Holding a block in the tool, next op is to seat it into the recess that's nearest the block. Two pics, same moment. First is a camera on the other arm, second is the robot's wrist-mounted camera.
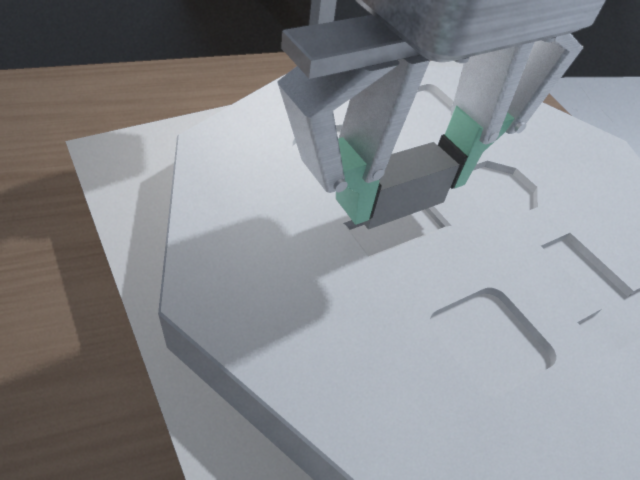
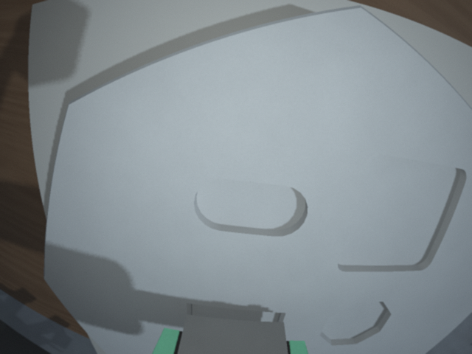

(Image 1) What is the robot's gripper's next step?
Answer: Tilt the block's tail end 2° closer to the camera, pivoting on its leading end. Shift the block 4 mm right and 3 mm closer to the camera. Then push it straight in.
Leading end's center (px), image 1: (395, 203)
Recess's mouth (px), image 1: (398, 224)
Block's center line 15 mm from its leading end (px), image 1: (404, 176)
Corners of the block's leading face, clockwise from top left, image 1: (346, 203), (420, 179), (444, 202), (368, 229)
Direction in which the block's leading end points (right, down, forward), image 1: [-0.10, 0.67, 0.74]
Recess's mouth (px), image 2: (234, 323)
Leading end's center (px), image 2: (233, 331)
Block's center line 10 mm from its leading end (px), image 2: (232, 349)
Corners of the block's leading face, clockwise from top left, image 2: (186, 314), (283, 322), (276, 344), (187, 337)
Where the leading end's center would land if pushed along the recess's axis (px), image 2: (235, 316)
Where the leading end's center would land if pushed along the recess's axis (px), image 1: (391, 216)
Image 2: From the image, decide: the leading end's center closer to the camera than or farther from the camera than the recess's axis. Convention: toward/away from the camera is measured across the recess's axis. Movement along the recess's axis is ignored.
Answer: Closer
